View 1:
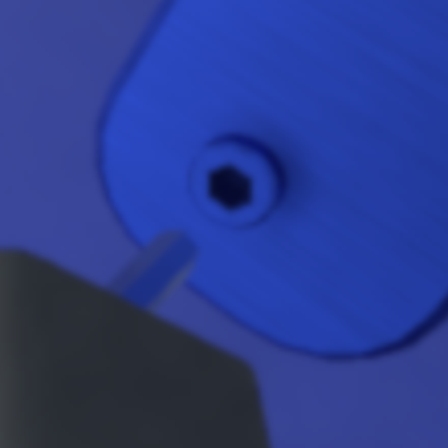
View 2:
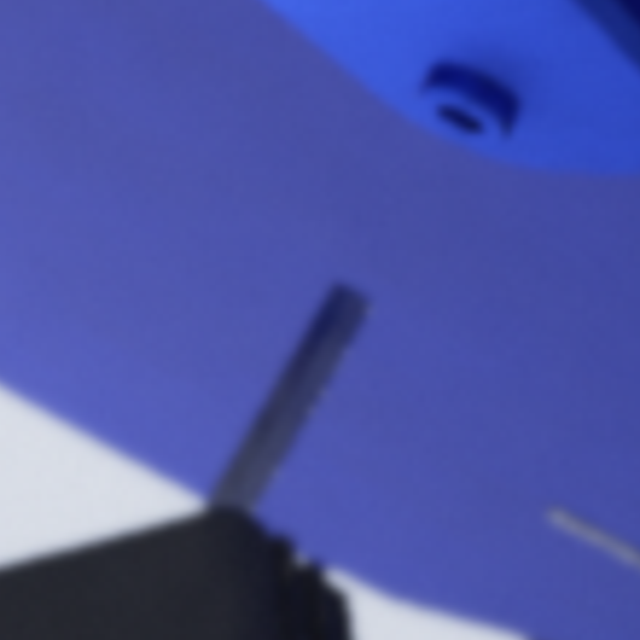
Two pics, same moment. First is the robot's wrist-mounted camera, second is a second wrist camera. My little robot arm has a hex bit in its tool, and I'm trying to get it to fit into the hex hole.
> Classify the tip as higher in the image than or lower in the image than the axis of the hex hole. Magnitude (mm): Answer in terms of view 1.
2 mm higher
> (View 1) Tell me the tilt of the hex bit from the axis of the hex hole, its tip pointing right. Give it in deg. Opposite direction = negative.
-1
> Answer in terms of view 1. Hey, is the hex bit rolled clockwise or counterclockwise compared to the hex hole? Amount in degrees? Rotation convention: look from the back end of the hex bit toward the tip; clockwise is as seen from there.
18° clockwise
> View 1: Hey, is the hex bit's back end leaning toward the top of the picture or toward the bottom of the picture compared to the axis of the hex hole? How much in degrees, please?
3° up
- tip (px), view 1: (177, 249)
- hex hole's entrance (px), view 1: (229, 187)
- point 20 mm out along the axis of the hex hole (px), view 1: (128, 294)
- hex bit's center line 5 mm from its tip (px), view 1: (152, 276)
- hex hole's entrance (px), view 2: (460, 119)
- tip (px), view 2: (353, 294)
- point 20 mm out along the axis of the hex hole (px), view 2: (338, 369)
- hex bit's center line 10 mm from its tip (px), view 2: (279, 422)
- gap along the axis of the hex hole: 15 mm
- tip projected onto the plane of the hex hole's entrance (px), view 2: (447, 101)
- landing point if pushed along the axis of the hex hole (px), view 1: (251, 171)
